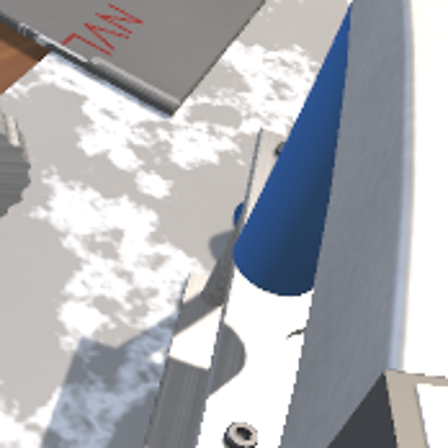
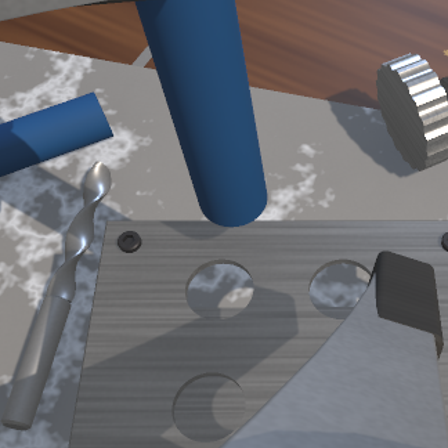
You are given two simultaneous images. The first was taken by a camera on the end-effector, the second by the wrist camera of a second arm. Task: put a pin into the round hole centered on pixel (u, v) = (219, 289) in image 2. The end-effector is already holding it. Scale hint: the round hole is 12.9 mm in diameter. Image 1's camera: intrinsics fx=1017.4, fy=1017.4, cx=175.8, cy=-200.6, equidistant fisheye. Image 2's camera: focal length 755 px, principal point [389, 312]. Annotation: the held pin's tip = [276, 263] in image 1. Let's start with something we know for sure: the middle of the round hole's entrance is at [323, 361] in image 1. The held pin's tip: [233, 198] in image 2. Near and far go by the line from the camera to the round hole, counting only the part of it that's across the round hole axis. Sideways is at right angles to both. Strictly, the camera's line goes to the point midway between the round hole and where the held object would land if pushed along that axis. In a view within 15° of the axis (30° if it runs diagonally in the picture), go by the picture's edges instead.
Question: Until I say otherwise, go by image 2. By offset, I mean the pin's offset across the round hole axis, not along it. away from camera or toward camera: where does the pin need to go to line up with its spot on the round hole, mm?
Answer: toward camera, 10 mm

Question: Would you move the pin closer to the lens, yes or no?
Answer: Yes
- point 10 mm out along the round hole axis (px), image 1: [352, 318]
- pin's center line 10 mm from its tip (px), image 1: [303, 212]
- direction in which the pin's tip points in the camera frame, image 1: [-0.30, 0.90, 0.32]
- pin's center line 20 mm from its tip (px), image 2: [216, 126]
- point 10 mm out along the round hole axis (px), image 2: [209, 263]
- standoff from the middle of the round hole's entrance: 1.2 cm
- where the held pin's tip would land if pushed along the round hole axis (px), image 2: [243, 233]
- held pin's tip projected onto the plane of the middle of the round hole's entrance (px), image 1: [245, 317]
